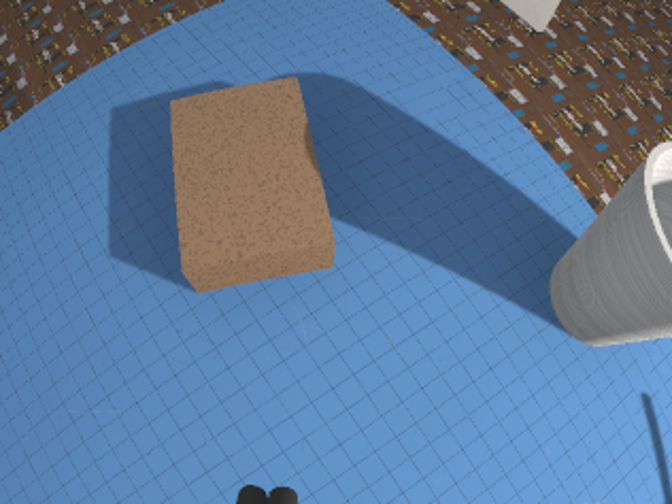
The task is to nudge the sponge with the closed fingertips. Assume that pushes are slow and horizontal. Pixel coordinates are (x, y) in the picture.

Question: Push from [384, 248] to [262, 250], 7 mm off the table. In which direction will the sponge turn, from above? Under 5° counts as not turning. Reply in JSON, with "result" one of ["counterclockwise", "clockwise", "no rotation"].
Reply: {"result": "clockwise"}
